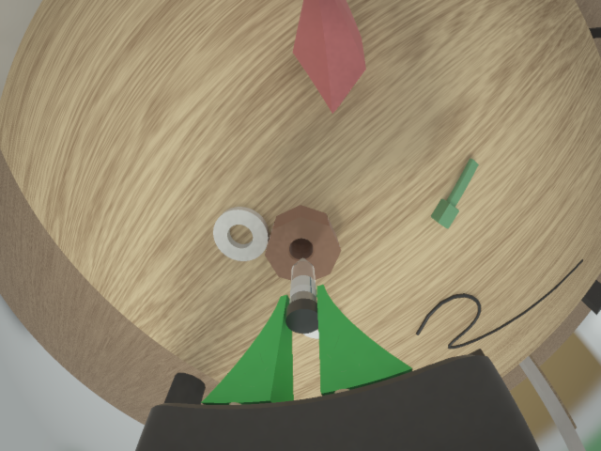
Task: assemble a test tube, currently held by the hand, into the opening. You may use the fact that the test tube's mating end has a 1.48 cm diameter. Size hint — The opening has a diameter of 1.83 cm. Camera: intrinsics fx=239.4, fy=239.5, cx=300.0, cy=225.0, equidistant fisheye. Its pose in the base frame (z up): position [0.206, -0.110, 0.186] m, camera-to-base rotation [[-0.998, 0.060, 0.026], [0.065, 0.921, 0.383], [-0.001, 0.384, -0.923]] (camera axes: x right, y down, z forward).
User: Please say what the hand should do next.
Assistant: It's lined up and straight, so push it straight in.
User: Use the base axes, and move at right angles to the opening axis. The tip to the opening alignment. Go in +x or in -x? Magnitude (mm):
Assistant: +x, 1.1 mm
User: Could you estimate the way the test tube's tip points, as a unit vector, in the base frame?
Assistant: [0.00, 0.01, -1.00]
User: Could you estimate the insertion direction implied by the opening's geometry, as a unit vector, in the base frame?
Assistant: [0.00, 0.00, -1.00]
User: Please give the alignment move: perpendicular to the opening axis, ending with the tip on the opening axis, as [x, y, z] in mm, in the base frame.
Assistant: [1.1, -0.9, 0.0]
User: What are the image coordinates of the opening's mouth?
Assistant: [301, 250]
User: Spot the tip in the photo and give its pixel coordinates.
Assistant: [302, 260]
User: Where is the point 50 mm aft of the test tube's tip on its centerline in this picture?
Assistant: [303, 308]
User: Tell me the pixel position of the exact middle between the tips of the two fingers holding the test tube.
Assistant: [303, 294]
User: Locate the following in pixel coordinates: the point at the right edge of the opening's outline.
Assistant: [313, 249]
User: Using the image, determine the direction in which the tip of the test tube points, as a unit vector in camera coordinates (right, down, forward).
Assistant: [0.00, -0.38, 0.93]
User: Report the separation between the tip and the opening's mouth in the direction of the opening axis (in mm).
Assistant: 13.8 mm
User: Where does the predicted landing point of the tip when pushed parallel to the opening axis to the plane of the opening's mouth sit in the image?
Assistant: [302, 250]
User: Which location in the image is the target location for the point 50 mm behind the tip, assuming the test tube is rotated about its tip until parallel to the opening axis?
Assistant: [303, 308]
